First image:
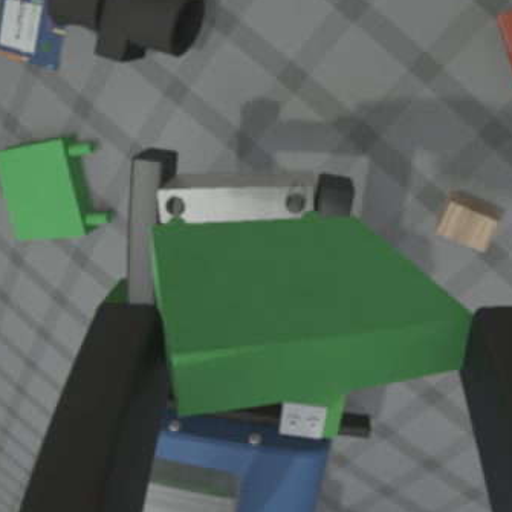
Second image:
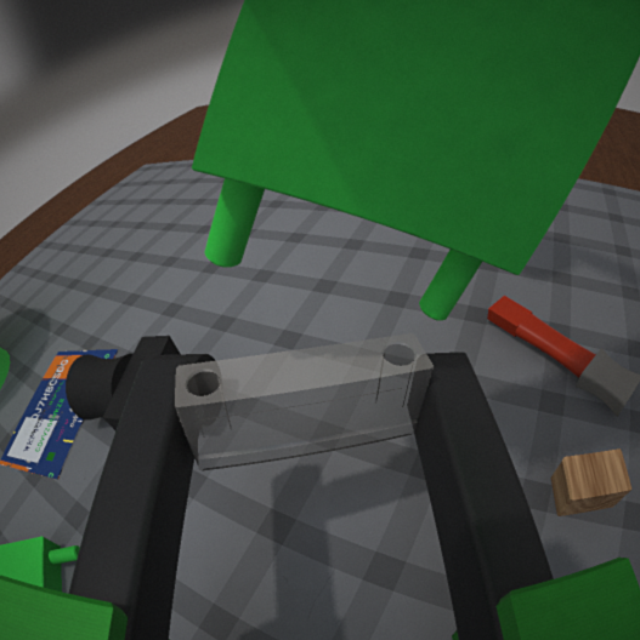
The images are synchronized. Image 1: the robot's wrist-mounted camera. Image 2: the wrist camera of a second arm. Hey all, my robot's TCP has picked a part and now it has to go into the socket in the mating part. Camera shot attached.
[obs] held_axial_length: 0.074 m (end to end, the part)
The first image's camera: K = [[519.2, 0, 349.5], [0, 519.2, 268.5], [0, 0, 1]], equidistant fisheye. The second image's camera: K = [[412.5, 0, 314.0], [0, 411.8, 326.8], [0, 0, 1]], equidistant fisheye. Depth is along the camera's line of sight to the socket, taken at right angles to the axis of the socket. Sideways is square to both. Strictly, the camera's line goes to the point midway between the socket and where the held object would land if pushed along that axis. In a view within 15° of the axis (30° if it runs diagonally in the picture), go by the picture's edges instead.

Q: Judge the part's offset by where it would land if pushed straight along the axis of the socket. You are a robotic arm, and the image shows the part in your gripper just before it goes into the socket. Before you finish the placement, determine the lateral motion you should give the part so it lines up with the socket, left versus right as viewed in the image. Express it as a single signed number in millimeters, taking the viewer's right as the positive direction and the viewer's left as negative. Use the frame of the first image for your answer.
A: -5.2 mm

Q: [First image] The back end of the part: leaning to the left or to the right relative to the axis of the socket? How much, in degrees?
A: 19° right

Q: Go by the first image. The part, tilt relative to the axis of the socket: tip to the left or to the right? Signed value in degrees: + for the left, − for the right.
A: 19

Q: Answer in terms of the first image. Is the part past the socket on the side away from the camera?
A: No

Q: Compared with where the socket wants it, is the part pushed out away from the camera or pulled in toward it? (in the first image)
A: Pulled in

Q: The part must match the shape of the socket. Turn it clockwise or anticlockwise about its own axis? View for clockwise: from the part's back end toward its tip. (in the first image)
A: Anticlockwise

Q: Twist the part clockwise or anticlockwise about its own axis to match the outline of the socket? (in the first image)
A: Anticlockwise

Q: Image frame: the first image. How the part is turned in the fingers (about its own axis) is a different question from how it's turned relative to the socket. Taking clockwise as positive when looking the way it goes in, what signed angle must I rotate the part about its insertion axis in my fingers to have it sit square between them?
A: -4°

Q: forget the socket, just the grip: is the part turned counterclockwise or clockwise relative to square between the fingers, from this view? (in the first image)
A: clockwise
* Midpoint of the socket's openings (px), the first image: (234, 204)
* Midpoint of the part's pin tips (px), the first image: (244, 221)
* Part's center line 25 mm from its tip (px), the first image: (265, 255)
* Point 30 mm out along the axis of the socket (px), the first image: (217, 237)
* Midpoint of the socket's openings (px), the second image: (304, 368)
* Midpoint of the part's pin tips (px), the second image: (336, 287)
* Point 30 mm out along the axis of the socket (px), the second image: (302, 230)
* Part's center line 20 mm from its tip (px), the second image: (385, 184)
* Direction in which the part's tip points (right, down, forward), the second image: [-0.35, 0.75, 0.56]
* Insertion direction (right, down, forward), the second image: [0.00, 0.78, 0.63]
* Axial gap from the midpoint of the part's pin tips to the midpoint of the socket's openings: 18.3 mm
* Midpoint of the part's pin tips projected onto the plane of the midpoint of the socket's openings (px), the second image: (333, 363)
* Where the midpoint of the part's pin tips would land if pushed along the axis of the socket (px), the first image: (252, 203)

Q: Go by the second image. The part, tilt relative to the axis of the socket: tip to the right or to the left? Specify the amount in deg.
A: 20° left

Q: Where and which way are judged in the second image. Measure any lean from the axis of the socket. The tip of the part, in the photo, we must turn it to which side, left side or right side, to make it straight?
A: right
